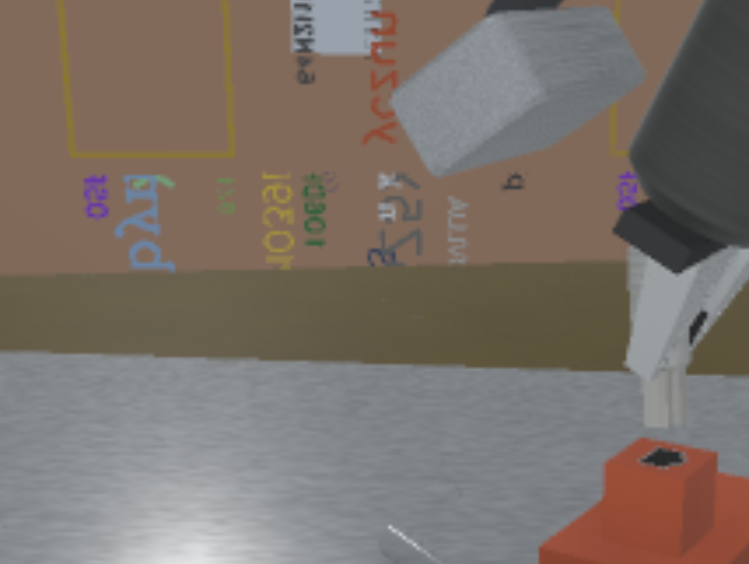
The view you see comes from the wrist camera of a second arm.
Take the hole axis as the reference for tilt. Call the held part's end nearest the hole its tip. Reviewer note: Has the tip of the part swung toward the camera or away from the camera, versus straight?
The tip has swung 8° toward the camera.
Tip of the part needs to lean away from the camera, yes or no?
Yes
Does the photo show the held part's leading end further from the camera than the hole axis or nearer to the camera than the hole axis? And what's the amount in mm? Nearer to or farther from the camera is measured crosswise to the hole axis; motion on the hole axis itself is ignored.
Hard to tell from this view: probably between 6.0 mm nearer and 5.0 mm further. I'd look again from closer, or from another side.
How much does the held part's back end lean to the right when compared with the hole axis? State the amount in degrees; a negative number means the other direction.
-6
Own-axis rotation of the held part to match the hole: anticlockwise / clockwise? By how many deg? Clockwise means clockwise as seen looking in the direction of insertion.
Hard to tell from this view: somewhere between 22° clockwise and 15° anticlockwise. I'd look again from closer, or from another side.
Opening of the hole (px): (661, 457)
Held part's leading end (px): (665, 423)
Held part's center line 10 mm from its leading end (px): (663, 385)
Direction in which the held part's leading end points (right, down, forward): [0.06, 0.99, 0.12]
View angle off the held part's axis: 79°
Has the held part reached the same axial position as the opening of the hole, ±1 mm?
No
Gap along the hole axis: 9.9 mm
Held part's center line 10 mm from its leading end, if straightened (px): (667, 387)
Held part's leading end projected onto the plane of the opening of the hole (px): (663, 459)
